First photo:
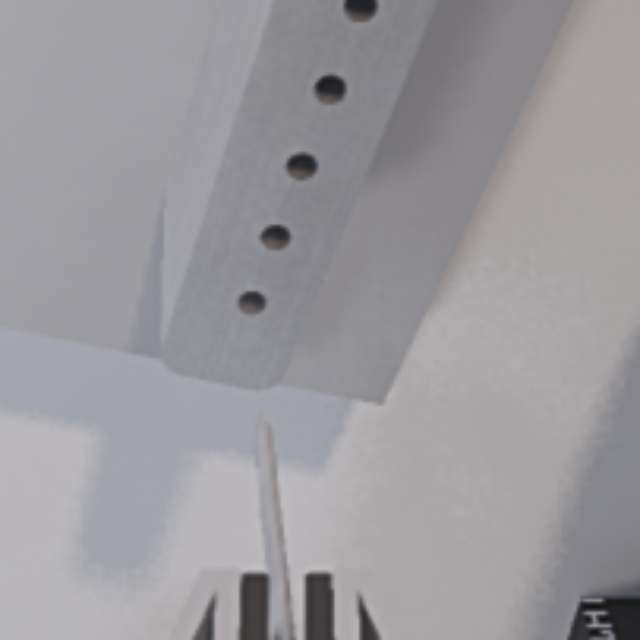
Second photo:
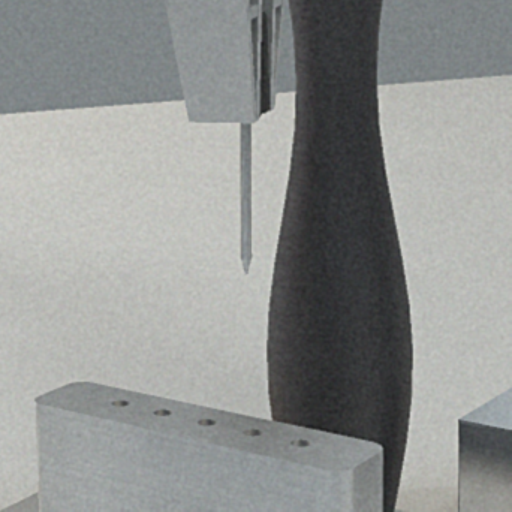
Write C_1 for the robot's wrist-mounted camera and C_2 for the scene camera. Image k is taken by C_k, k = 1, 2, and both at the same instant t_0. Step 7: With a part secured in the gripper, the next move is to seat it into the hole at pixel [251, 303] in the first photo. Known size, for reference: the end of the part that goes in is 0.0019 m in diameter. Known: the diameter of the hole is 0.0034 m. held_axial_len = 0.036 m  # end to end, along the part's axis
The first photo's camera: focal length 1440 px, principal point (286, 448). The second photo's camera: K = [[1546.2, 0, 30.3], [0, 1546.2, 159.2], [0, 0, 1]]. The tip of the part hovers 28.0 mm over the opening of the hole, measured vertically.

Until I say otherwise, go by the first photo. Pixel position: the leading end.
(260, 412)
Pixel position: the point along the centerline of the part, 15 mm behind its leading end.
(272, 529)
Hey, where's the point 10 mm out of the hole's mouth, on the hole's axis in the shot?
(254, 360)
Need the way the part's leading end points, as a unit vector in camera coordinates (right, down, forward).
[-0.08, -0.69, 0.72]
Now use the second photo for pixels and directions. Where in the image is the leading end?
(246, 274)
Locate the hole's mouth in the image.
(301, 443)
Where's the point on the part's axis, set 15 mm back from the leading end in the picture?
(245, 184)
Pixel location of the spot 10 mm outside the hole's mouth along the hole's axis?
(300, 384)
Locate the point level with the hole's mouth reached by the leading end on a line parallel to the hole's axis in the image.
(249, 437)
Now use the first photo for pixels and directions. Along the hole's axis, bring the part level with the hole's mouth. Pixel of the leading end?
(252, 239)
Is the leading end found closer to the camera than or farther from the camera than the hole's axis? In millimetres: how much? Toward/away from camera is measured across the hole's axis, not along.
8.8 mm closer
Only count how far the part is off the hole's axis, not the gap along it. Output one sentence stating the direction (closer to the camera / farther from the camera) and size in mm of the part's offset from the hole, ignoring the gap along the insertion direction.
The part is 8.8 mm closer to the camera.
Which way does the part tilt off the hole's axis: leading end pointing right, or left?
left
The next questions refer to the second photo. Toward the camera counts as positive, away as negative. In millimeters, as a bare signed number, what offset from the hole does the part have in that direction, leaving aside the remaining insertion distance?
-2.5
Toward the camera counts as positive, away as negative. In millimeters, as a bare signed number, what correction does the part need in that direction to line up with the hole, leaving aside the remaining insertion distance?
2.5
